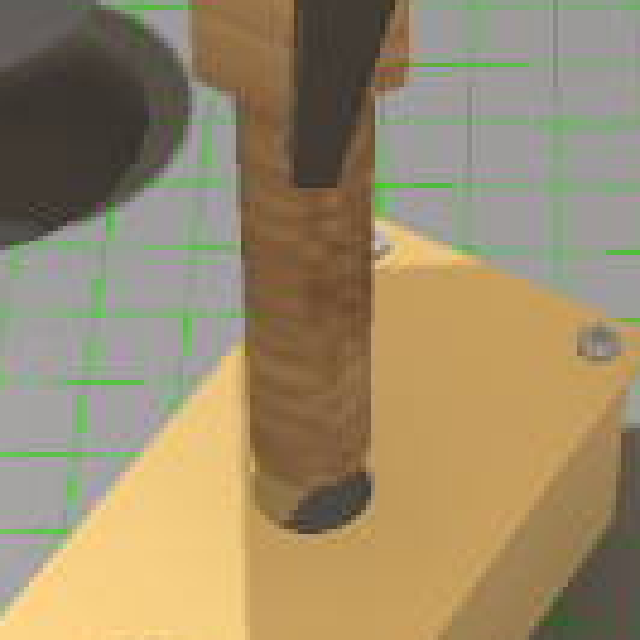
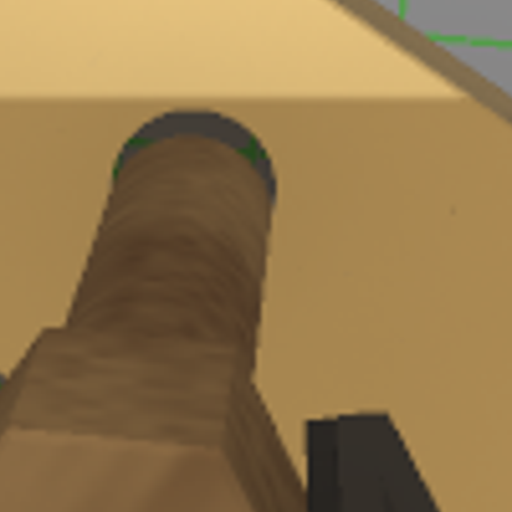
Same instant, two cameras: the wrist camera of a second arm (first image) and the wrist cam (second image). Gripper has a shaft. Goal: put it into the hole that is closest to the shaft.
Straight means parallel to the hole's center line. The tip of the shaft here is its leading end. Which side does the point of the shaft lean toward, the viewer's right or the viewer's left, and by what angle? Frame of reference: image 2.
The viewer's right, 2°
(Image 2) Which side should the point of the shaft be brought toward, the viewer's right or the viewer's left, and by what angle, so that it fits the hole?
The viewer's left, 2°
